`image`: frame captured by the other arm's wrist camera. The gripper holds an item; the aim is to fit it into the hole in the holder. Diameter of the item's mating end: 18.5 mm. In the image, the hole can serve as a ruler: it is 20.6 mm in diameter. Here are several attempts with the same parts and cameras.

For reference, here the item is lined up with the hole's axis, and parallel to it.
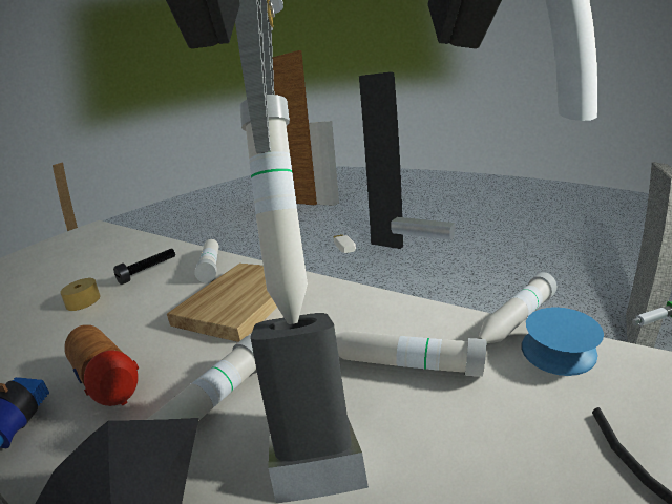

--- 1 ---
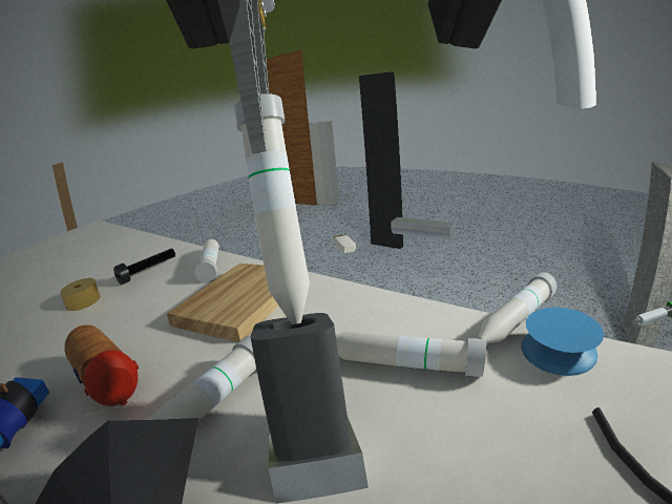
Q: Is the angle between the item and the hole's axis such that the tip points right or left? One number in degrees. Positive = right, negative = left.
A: 2

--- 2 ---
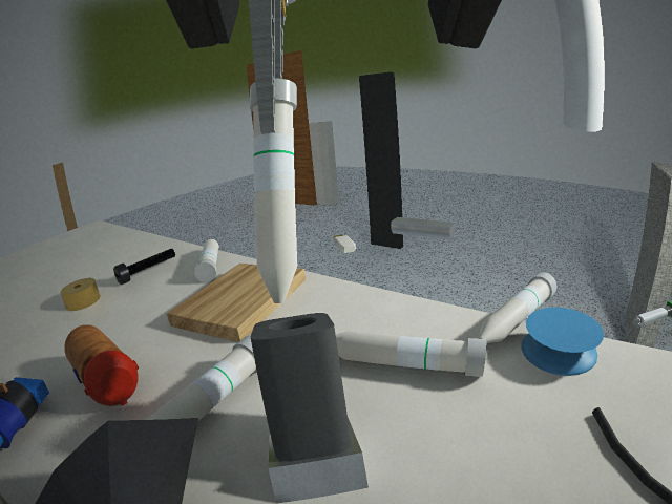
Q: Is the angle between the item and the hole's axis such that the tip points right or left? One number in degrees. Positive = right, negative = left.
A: -6

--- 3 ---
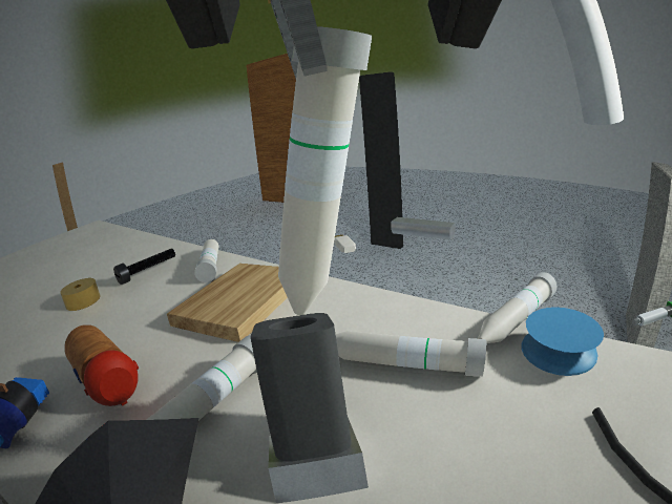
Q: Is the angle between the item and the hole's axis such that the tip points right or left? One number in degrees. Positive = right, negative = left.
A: -11
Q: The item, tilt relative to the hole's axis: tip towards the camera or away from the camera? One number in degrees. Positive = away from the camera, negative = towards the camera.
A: 30

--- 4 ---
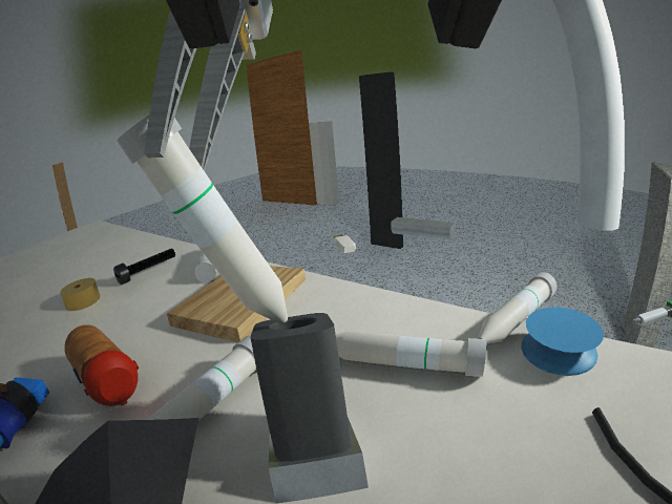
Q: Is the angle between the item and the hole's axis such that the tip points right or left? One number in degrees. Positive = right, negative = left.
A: 24
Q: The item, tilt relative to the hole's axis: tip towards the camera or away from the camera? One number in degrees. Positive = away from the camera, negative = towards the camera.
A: 25

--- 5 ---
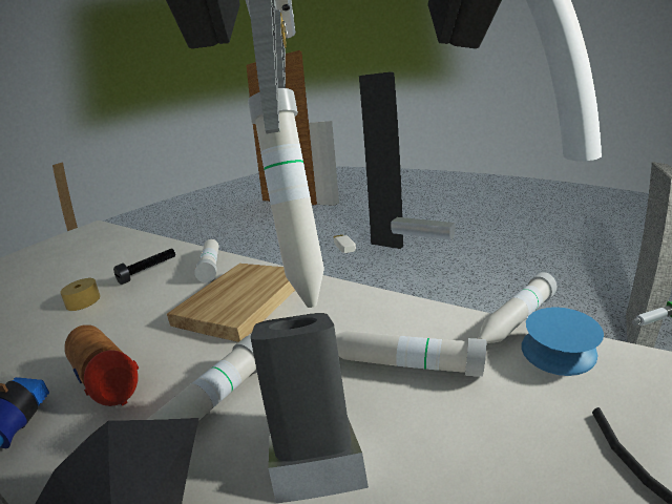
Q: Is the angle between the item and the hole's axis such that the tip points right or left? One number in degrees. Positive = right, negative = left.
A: 3
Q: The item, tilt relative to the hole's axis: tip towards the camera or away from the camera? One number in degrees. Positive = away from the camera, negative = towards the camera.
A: 4
